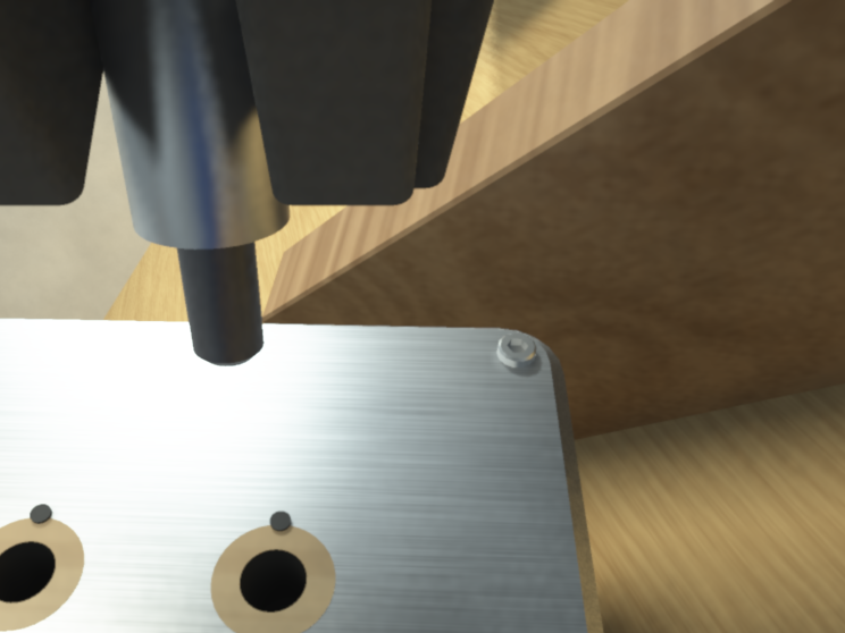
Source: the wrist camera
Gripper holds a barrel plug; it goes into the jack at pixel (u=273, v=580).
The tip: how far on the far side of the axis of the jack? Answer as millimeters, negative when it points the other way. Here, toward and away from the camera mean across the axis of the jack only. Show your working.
Tip at (229, 354), jack at (273, 580)
Gap along the axis ≈ 18.5 mm
Pushed straight in, it lands at (260, 478)
Its miss has a component of 100.7 px to the far side
Scale that way ≈ 9.38 px/mm
Offset = 100.7 / 9.38 = 10.7 mm
Answer: 10.7
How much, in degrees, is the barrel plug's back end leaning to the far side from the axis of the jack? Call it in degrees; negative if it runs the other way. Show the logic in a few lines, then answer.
If it were straight, the barrel plug would be seen about 43° from end-on
It's seen about 59° from end-on
Its back end leans 59 - 43 = 16° to the far side, so its tip points to the near side
Answer: 16
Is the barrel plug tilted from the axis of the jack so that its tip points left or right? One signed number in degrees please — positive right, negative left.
-6
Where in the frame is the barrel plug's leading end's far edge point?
(225, 342)
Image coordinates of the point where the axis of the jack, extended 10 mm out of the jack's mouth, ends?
(258, 527)
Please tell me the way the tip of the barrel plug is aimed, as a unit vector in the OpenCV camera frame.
[0.00, 0.82, 0.58]
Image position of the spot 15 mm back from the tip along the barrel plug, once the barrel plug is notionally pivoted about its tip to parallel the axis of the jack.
(189, 193)
